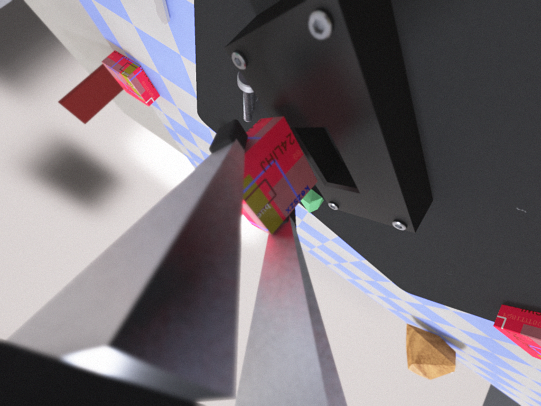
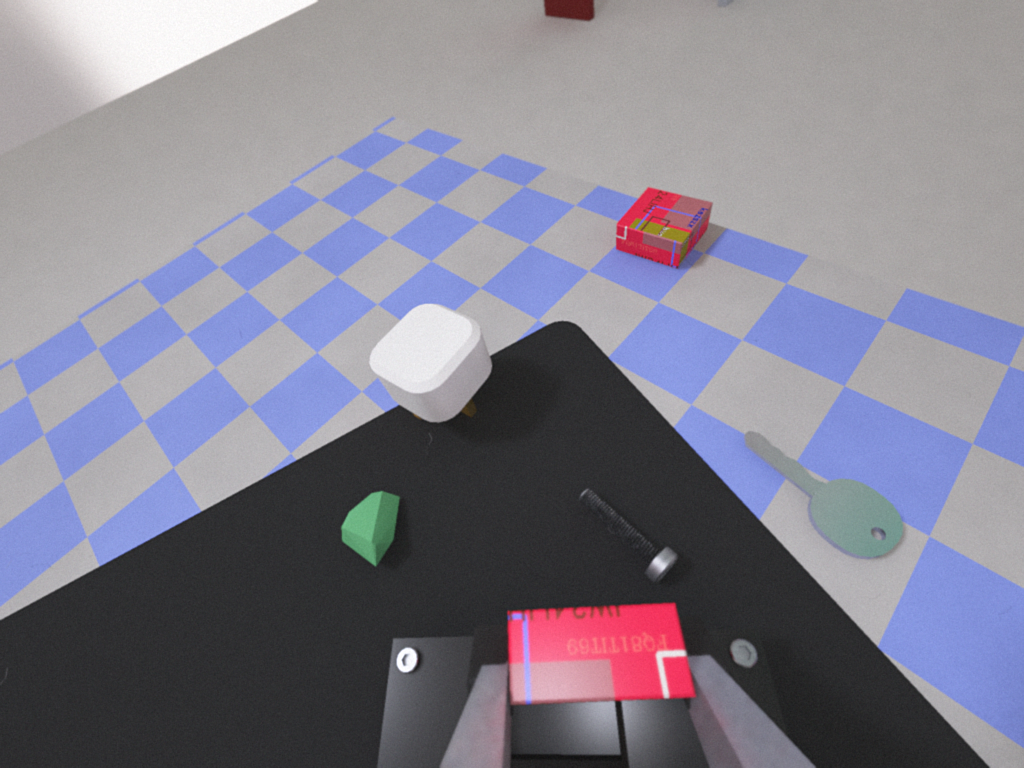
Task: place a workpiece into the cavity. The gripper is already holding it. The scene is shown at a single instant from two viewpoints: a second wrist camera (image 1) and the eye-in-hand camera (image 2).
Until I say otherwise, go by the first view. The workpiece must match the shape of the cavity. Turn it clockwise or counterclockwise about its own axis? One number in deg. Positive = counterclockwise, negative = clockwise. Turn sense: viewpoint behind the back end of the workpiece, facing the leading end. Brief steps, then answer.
Across its leading end, its midline runs from [272, 117] to [305, 177]
Matched to the cavity, that would run from [273, 117] to [305, 177]
So it's rolled about 2° counterclockwise
=> -2
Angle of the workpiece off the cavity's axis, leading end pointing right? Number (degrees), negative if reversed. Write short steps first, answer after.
Leading end at [290, 150]
30 mm back along its center line: [245, 197]
If it were straight, that would be at [250, 202]
The difference has a component of 6.3 px left
At about 2.42 px/mm, that's 6.3 / 2.42 = 2.6 mm
Its back end leans asin(2.6 / 30) = 5° that way, so its leading end points right
=> 5
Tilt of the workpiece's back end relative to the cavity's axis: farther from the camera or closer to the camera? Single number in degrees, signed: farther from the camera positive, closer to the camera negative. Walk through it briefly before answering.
If it were straight, the workpiece would be seen about 64° from end-on
It's seen about 61° from end-on
Its back end leans 64 - 61 = 3° closer to the camera, so its leading end points farther from the camera
=> -3
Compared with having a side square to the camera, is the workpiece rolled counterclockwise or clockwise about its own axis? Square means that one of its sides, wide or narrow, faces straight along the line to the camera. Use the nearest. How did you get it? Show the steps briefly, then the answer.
Across its leading end, its midline runs from [272, 117] to [305, 177]
Square to the camera, that would run from [264, 123] to [316, 176]
So it's rolled about 30° clockwise
=> clockwise
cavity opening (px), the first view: [325, 161]
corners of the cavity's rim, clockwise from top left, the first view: [291, 130], [325, 130], [356, 191], [325, 184]
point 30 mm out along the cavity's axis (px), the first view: [287, 214]
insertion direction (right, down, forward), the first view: [0.59, -0.78, 0.24]
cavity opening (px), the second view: [543, 714]
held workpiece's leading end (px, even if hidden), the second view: [584, 664]
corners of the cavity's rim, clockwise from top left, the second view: [475, 672], [612, 670], [622, 761], [472, 759]
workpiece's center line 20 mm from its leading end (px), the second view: [591, 657]
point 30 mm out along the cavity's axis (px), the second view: [527, 717]
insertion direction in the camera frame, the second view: [0.17, 0.56, 0.81]
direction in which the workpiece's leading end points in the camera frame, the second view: [0.06, 0.58, 0.81]
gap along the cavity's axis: 5.3 mm
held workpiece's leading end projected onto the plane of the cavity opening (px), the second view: [585, 665]
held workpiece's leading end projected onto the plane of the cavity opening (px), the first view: [297, 141]
